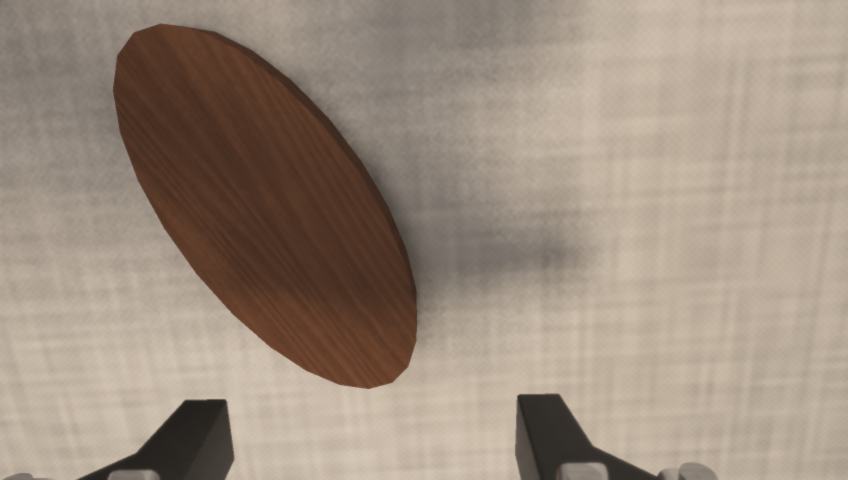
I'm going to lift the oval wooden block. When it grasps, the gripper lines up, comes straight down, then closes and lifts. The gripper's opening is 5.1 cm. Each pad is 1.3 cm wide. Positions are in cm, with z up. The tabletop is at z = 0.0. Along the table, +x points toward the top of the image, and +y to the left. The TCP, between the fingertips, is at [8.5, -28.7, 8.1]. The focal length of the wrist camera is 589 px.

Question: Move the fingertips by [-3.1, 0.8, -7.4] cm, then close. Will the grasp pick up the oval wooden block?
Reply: No.

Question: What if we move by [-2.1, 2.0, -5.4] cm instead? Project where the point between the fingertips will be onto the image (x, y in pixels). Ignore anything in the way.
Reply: [318, 374]

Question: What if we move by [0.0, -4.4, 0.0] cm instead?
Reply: [616, 428]

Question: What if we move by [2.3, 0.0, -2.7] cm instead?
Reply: [380, 256]
